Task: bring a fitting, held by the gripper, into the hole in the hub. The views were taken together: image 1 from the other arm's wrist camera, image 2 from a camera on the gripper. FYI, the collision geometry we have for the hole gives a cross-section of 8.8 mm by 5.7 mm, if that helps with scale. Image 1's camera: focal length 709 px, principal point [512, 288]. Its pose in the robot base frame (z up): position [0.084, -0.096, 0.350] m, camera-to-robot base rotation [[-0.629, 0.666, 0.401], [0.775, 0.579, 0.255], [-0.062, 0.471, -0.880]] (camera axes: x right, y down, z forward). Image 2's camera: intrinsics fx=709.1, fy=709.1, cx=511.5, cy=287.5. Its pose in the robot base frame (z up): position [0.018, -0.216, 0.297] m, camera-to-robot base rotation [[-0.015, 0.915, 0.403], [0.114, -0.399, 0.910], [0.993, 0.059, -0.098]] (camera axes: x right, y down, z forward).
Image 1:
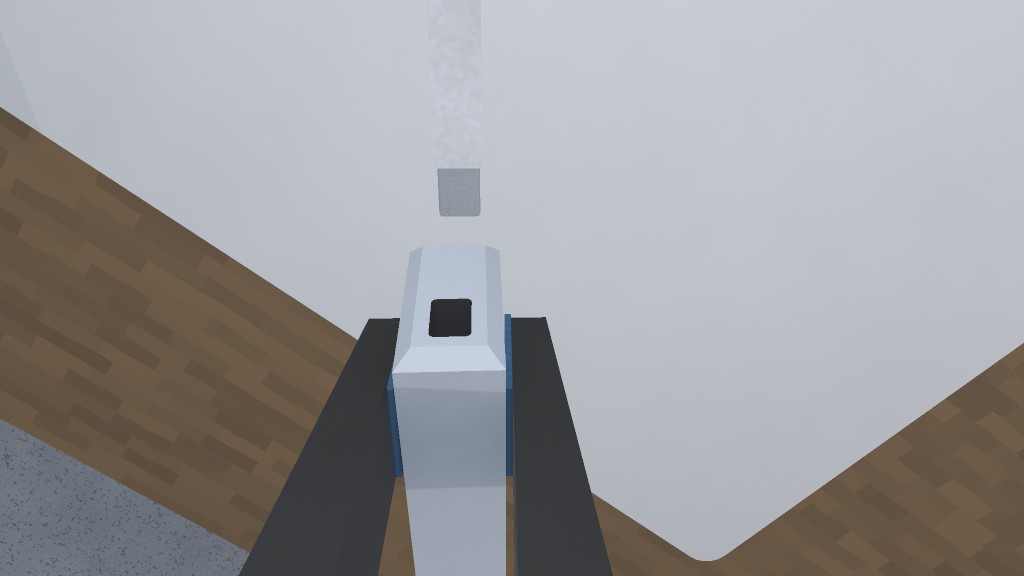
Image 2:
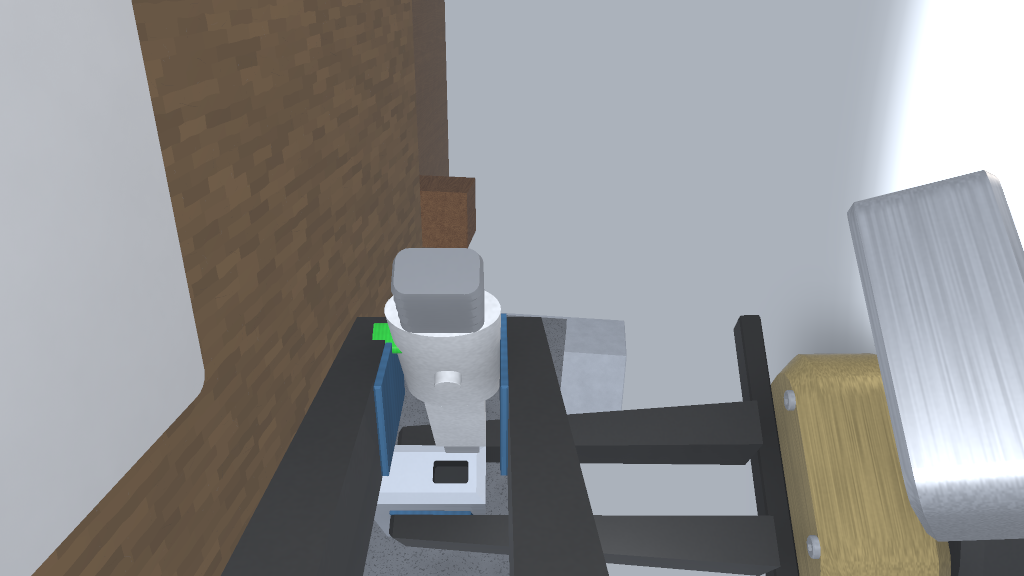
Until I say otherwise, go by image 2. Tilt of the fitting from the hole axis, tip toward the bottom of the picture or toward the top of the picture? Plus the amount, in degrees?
down, 1°

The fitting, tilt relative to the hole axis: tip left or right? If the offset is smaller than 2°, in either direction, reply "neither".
neither

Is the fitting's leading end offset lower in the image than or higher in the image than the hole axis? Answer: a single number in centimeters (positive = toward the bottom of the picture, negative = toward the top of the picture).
-0.21

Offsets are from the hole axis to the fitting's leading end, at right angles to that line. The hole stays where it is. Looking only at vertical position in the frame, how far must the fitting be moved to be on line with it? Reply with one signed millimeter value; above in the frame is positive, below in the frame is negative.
-2.1 mm

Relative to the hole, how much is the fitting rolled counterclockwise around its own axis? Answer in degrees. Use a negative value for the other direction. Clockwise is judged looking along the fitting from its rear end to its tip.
0
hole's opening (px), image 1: [450, 317]
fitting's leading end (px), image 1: [460, 202]
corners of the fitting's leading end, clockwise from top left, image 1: [441, 188], [479, 188], [480, 217], [439, 217]
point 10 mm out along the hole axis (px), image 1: [447, 254]
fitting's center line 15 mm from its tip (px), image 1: [457, 75]
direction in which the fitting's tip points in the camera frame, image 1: [-0.02, 0.84, 0.54]
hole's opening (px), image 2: [450, 471]
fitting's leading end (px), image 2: [462, 443]
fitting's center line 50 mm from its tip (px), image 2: [450, 358]
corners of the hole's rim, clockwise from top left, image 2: [433, 460], [468, 460], [468, 483], [432, 483]
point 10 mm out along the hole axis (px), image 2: [449, 462]
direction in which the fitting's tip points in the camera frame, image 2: [-0.02, 0.47, 0.88]
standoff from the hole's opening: 1.92 cm
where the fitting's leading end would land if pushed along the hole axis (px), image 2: [464, 463]
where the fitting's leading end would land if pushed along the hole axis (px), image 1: [465, 331]

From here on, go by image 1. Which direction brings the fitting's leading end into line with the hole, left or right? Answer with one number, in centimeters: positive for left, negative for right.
+0.19

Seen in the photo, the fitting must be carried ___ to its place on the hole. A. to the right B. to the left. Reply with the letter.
B
